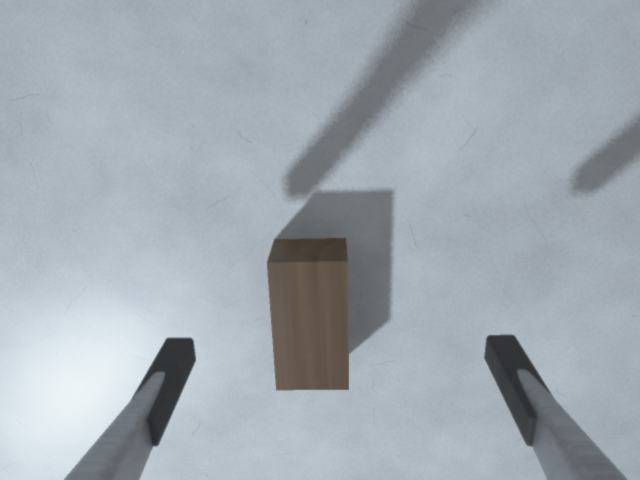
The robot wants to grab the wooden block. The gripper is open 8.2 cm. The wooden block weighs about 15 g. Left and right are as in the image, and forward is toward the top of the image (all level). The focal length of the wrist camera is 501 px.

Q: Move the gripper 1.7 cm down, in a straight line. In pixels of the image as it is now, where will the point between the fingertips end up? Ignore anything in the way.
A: [338, 317]

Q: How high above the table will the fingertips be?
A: 2.5 cm

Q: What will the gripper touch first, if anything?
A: Nothing

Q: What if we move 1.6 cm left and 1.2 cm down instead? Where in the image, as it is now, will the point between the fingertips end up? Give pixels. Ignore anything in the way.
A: [285, 325]

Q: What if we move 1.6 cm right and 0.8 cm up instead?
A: [397, 365]
